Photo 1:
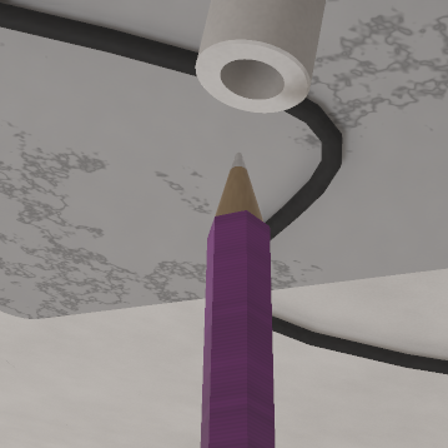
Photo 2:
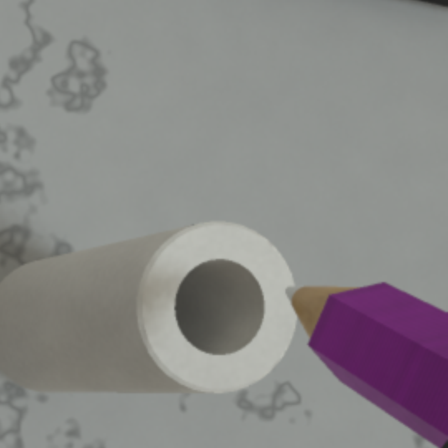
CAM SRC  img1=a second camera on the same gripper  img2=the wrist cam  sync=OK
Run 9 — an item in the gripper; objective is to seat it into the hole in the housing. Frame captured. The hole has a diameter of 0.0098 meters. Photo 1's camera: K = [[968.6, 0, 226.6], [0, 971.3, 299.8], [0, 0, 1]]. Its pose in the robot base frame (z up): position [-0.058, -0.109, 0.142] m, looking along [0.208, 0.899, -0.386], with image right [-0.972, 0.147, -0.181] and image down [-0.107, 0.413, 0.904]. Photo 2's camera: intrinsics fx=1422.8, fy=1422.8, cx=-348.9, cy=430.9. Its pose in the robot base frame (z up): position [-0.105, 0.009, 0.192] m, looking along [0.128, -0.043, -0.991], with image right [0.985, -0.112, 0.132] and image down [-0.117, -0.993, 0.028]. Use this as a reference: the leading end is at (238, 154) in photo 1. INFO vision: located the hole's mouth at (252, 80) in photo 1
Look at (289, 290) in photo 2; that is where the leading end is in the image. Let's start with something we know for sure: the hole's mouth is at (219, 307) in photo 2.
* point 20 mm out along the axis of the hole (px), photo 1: (228, 195)
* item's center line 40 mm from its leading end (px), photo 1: (237, 379)
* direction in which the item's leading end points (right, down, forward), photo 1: [0.01, -0.77, 0.64]
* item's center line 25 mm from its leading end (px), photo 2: (413, 361)
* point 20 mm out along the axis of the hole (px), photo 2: (339, 293)
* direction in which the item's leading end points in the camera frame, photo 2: [0.05, -0.31, 0.95]
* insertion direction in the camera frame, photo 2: [-0.13, -0.03, 0.99]
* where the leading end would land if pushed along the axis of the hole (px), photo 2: (218, 299)
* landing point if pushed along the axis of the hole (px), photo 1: (253, 83)

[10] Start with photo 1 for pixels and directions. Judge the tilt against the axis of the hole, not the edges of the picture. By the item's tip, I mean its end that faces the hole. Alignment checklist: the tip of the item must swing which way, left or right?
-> right

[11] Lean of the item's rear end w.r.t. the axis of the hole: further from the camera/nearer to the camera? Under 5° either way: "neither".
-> nearer

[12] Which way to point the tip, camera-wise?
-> Toward the camera.

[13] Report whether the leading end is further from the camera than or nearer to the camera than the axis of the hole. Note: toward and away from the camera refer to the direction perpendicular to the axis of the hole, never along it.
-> further

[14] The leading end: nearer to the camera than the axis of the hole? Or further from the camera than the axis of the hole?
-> further

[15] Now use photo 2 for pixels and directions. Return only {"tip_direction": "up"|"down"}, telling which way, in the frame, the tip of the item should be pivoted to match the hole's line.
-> {"tip_direction": "down"}

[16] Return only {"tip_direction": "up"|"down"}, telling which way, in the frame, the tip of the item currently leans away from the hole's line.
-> {"tip_direction": "up"}
